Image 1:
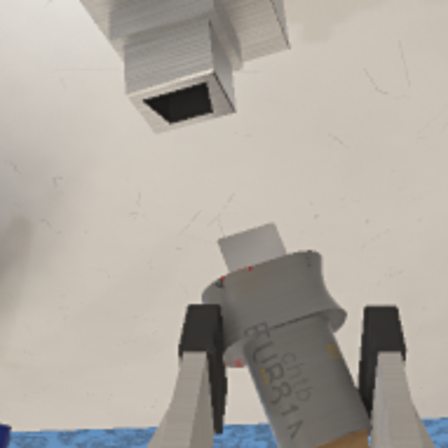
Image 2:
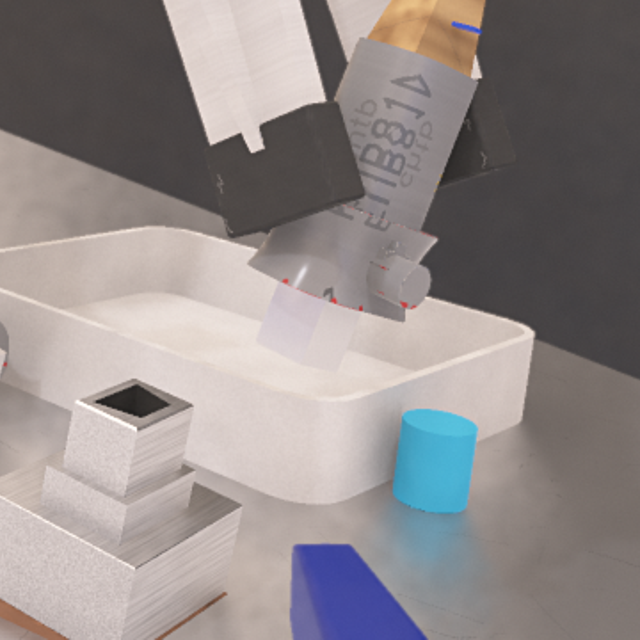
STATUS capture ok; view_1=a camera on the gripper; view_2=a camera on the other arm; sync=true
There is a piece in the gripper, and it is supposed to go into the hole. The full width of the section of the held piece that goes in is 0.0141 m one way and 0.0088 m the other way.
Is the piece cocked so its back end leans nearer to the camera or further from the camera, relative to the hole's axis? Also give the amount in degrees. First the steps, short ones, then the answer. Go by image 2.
If it were straight, the piece would be seen about 71° from end-on
It's seen about 82° from end-on
Its back end leans 82 - 71 = 11° further from the camera, so its tip points nearer to the camera
Answer: 11° further

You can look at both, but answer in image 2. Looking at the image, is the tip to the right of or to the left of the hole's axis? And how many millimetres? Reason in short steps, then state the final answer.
Tip at [299, 358], hole at [135, 401]
Gap along the axis ≈ 18.3 mm
Pushed straight in, it lands at [277, 458]
Its miss has a component of 150.2 px to the right
Scale that way ≈ 5.82 px/mm
Offset = 150.2 / 5.82 = 25.8 mm
Answer: 25.8 mm right

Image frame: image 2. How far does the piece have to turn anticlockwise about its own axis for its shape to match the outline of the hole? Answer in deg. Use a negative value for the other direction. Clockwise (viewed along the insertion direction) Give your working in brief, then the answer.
Across its tip, its midline runs from [282, 349] to [318, 368]
Matched to the hole, that would run from [278, 348] to [321, 369]
So it's rolled about 17° clockwise
Answer: 17

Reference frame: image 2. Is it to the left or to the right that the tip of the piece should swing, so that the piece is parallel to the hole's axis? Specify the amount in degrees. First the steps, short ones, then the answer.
Tip at [299, 358]
50 mm back along its center line: [411, 76]
If it were straight, that would be at [366, 65]
The difference has a component of 51.2 px to the right
At about 6.36 px/mm, that's 51.2 / 6.36 = 8.1 mm
Its back end leans asin(8.1 / 50) = 9° that way, so its tip points to the left
Answer: 9° right

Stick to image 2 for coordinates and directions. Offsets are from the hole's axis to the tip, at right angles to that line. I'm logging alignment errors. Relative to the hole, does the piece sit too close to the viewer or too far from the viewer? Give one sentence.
It sits too close to the viewer.

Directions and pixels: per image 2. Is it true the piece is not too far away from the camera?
Yes

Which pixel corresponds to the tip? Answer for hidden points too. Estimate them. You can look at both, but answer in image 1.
[245, 239]

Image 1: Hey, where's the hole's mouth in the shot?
[182, 105]

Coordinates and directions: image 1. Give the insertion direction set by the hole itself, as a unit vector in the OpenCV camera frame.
[-0.12, -0.94, 0.32]

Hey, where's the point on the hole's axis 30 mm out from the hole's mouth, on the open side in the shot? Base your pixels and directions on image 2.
[167, 243]

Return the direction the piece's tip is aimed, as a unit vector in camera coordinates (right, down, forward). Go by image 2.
[-0.35, 0.93, 0.06]

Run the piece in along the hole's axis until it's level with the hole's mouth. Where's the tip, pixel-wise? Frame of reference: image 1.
[239, 173]
